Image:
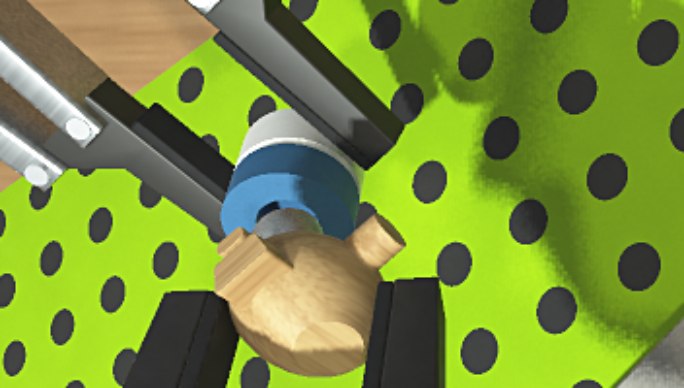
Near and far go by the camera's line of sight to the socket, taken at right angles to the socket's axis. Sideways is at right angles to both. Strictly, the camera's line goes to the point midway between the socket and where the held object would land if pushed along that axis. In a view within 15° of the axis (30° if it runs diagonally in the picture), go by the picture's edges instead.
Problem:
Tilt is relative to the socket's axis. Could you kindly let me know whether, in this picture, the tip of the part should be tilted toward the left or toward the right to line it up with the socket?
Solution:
The tip should be tilted toward the right.

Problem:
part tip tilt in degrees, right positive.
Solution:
-19.4

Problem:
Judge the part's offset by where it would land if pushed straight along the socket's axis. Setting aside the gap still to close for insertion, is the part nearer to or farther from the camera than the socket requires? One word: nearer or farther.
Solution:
nearer

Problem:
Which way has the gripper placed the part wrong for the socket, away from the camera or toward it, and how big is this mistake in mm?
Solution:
Toward the camera, 19.2 mm.

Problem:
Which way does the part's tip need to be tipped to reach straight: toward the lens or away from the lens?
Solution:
Toward the lens, by 9.4°.

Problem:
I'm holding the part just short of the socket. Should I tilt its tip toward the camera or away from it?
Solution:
Toward the camera.
